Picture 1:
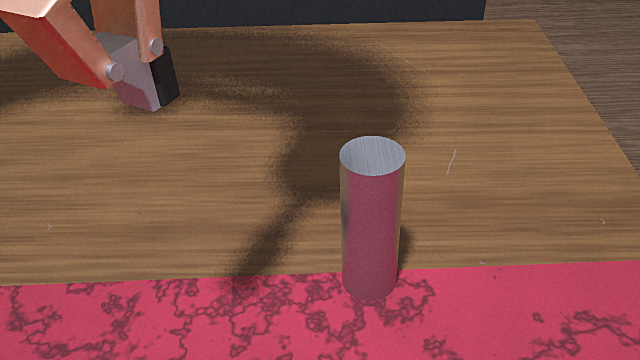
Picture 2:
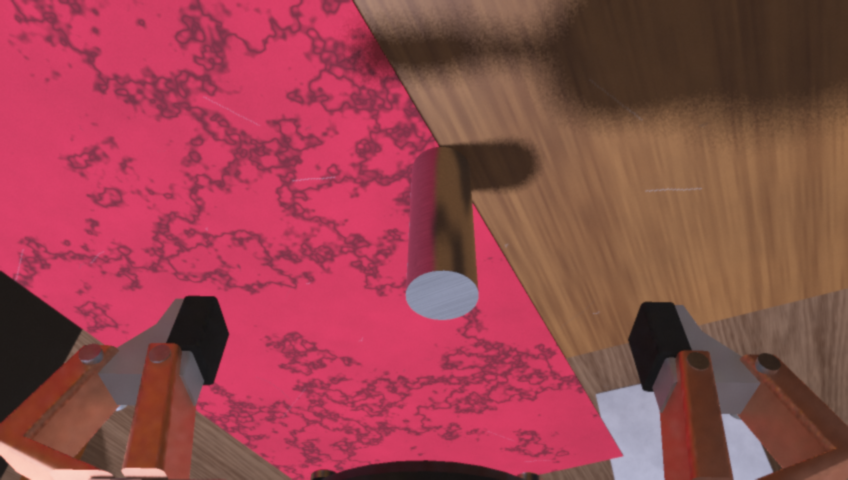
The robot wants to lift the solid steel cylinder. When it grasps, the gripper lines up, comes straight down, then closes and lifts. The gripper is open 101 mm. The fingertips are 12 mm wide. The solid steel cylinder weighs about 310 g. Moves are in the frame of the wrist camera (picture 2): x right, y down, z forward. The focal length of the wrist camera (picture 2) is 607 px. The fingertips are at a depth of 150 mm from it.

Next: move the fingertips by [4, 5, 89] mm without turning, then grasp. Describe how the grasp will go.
A finger catches its edge, and pushes it aside.
